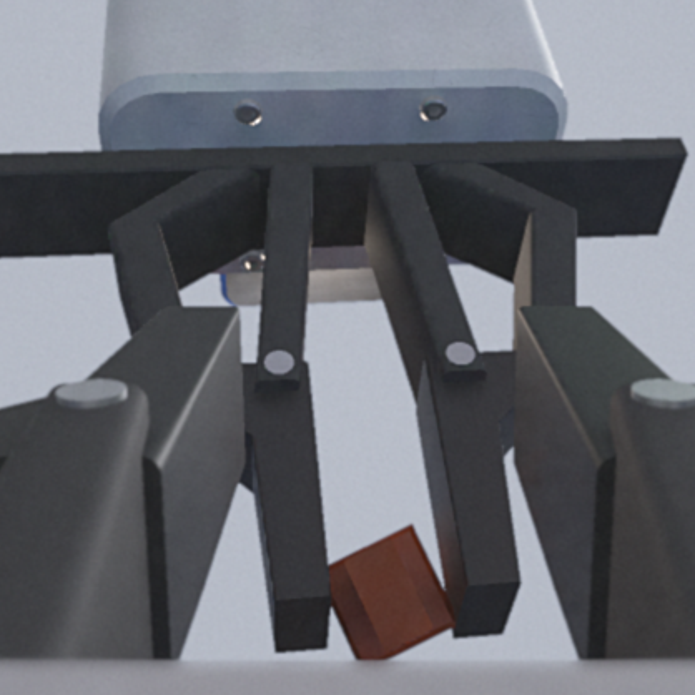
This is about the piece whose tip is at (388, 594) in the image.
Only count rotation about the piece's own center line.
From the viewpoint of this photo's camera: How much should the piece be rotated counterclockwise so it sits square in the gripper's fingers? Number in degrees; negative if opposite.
-21
